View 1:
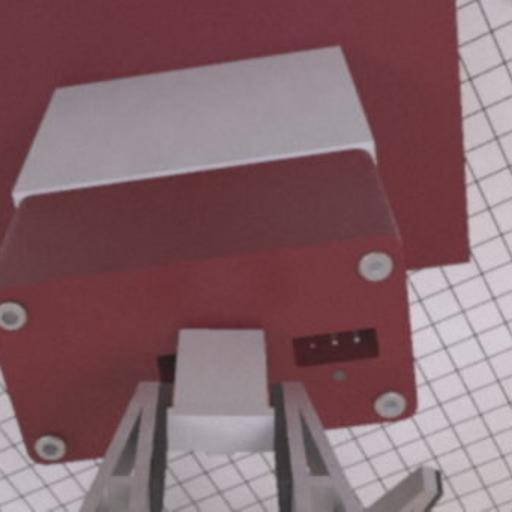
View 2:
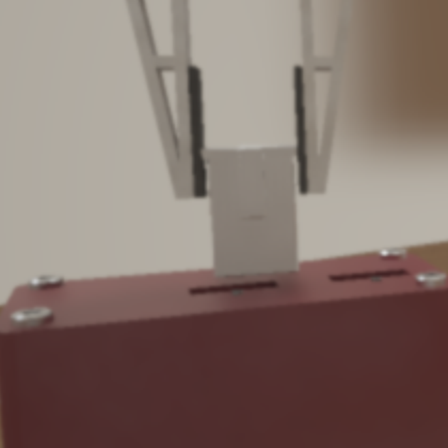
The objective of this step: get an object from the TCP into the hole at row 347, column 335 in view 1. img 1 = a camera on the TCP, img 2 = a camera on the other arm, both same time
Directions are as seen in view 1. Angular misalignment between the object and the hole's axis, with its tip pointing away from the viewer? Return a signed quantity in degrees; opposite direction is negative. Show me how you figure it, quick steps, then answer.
Tip at (221, 344)
20 mm back along its center line: (220, 413)
If it were straight, that would be at (222, 416)
The difference has a component of 3.5 px toward the viewer
At about 4.74 px/mm, that's 3.5 / 4.74 = 0.7 mm
Its rear end leans asin(0.7 / 20) = 2° that way, so its tip points away from the viewer
Final answer: 2

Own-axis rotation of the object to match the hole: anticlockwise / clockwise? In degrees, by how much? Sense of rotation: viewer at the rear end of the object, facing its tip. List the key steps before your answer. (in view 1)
Across its tip, its midline runs from (179, 343) to (263, 344)
Matched to the hole, that would run from (180, 349) to (263, 338)
So it's rolled about 9° clockwise
Final answer: Anticlockwise, 9°

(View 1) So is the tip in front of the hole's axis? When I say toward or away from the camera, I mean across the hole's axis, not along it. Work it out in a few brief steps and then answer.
View 1: tip at (221, 344), hole at (335, 347)
View 2: tip at (258, 272), hole at (369, 275)
Let g be the gap along the axis, d the offset away from view 1's camera, and s the offset to the right in view 1
s ≈ -21.1 mm
In view 1 it looks -4.0 mm out along the axis: 0.61 g + 0.79 d + 0.08 s = -4.0
In view 2 it looks 1.7 mm out along the axis: 0.98 g - 0.19 d + 0.03 s = 1.7
Solving: g = 1.6 mm, d = -4.1 mm
Final answer: Yes

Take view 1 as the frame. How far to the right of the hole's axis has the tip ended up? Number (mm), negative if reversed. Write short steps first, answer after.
Tip at (221, 344), hole at (335, 347)
Gap along the axis ≈ 1.6 mm
Pushed straight in, it lands at (221, 339)
Its miss has a component of 112.7 px to the left
Scale that way ≈ 5.34 px/mm
Offset = 112.7 / 5.34 = 21.1 mm
Final answer: -21.1
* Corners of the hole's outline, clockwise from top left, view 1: (291, 338), (376, 327), (379, 357), (296, 368)
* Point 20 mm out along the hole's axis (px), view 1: (348, 419)
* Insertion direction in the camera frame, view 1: [0.00, -0.43, 0.91]
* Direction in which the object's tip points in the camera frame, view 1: [0.01, -0.39, 0.92]
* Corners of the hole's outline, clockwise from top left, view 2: (326, 275), (404, 268), (412, 274), (333, 282)
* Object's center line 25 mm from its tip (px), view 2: (250, 147)
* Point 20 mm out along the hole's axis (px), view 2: (366, 178)
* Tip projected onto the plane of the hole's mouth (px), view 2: (258, 280)

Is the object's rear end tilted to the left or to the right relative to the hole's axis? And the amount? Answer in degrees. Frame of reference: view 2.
Left, 1°
